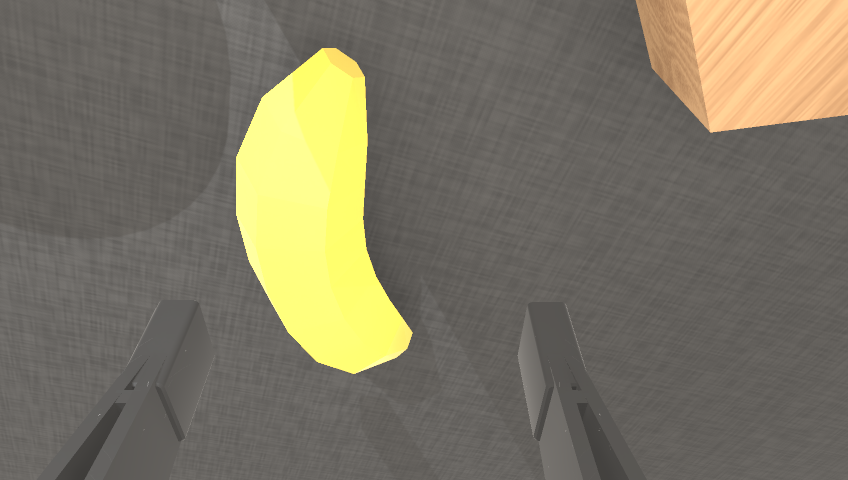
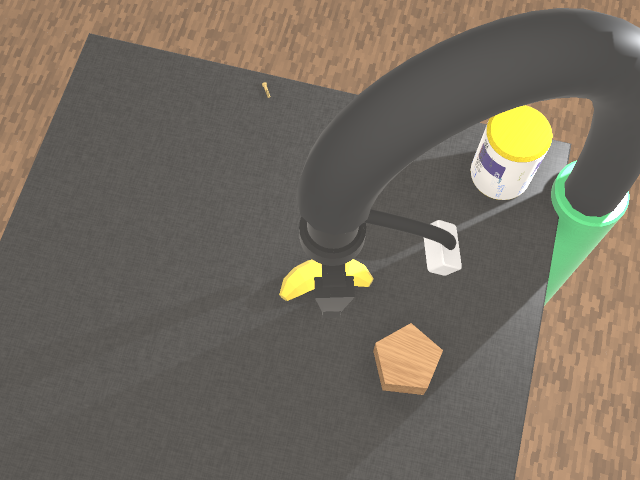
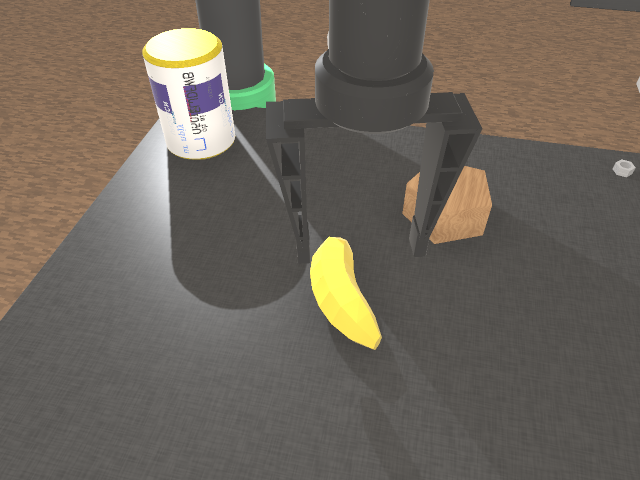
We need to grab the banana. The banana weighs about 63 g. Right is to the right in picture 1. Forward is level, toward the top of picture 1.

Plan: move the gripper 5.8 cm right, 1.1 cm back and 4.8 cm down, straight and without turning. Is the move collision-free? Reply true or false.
false

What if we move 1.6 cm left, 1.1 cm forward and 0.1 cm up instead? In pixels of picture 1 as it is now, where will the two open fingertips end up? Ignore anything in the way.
(124, 298) and (459, 300)

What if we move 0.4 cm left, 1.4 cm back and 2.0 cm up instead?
(177, 435) and (509, 435)

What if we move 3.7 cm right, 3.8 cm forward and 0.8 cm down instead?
(352, 176) and (706, 180)
